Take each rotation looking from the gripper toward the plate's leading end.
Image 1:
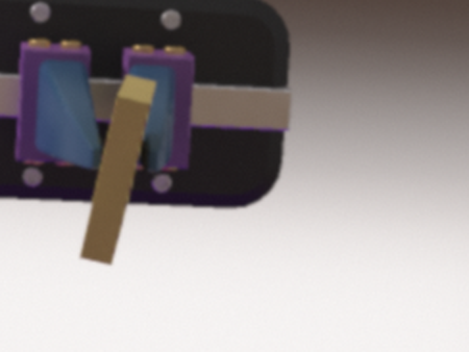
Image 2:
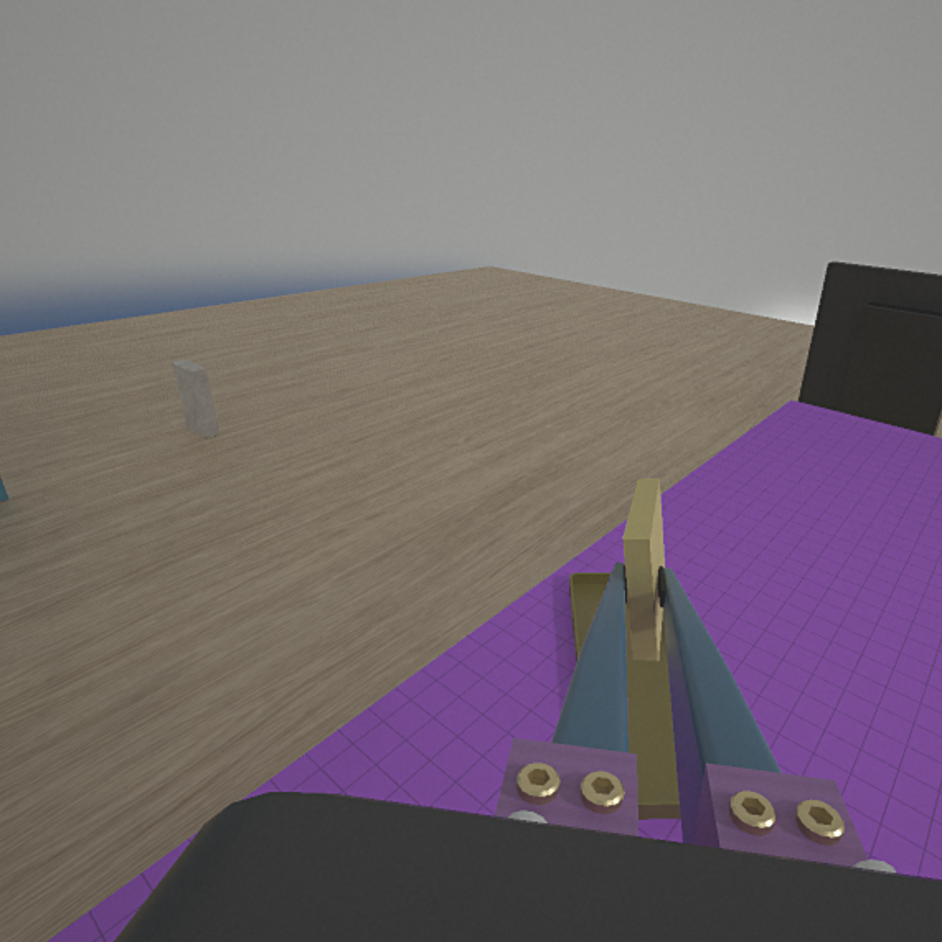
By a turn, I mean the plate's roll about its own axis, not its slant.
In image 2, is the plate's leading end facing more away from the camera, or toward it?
Away

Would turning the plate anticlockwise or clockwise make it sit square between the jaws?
Clockwise
